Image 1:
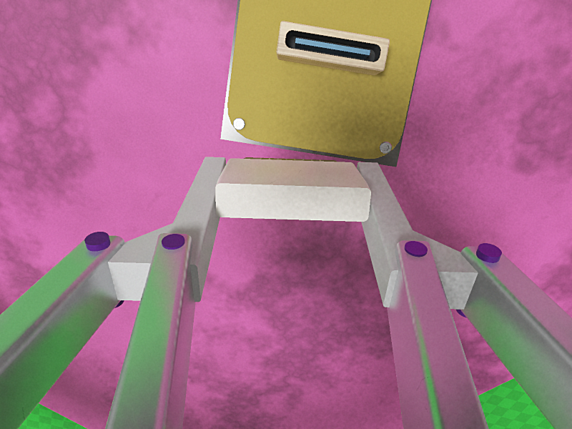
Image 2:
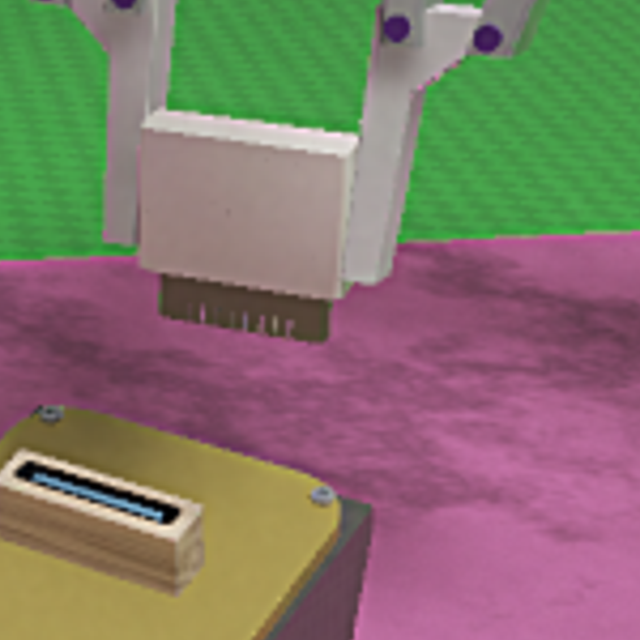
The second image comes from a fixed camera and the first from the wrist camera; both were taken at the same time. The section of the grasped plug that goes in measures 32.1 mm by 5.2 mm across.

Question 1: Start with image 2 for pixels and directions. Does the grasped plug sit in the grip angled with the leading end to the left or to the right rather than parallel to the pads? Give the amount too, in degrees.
0.0°
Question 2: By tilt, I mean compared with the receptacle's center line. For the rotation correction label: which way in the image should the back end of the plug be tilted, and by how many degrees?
Left, 1.9°
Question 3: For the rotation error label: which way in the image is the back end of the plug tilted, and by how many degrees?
Right, 1.9°
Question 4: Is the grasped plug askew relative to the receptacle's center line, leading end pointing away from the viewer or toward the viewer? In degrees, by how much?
7.7° toward
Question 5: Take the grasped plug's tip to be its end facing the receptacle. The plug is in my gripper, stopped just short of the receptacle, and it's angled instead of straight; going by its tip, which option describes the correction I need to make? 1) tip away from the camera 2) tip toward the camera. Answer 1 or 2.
1
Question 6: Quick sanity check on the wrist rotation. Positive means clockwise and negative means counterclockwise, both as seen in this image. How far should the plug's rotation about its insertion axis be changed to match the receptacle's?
6.9°
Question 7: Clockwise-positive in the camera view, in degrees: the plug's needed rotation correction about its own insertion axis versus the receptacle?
6.9°
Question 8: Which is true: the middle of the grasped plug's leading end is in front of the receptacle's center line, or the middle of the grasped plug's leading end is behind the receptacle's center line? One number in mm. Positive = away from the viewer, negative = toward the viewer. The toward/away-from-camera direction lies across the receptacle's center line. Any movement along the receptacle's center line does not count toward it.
32.3
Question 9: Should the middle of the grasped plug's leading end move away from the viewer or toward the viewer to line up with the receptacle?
Toward
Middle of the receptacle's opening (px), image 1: (333, 46)
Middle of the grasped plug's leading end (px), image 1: (290, 166)
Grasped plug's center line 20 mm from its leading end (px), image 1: (291, 182)
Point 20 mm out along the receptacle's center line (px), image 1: (340, 33)
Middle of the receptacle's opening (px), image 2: (96, 492)
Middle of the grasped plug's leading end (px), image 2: (243, 325)
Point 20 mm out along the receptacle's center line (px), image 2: (92, 402)
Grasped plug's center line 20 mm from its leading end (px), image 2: (246, 225)
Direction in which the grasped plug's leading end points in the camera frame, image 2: [0.07, 0.83, 0.55]
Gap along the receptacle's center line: 12.2 mm
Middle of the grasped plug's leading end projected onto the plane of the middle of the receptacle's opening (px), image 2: (243, 378)
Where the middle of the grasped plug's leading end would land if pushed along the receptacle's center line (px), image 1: (290, 163)
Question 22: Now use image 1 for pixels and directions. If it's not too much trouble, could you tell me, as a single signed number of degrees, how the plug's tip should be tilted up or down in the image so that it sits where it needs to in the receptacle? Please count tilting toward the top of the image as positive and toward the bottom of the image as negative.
-7.9°
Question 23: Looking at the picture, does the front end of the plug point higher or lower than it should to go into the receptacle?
higher
